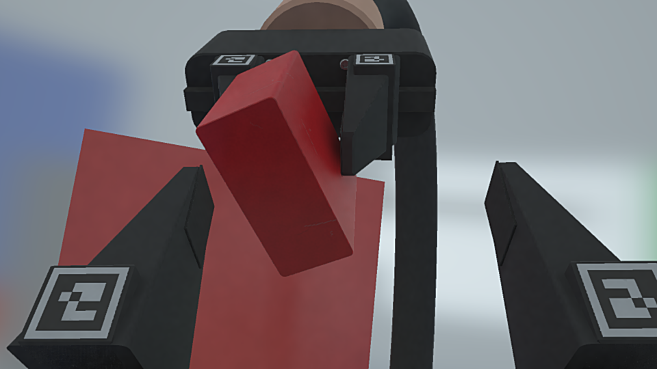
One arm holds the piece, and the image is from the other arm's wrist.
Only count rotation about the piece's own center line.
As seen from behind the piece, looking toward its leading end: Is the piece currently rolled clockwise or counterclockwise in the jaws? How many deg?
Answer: 23 degrees clockwise

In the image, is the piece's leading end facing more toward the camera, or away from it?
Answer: toward

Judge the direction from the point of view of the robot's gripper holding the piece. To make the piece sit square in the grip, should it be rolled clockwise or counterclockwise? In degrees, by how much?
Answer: 23 degrees counterclockwise

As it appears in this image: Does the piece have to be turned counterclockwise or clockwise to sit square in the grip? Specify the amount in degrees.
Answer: 23 degrees clockwise
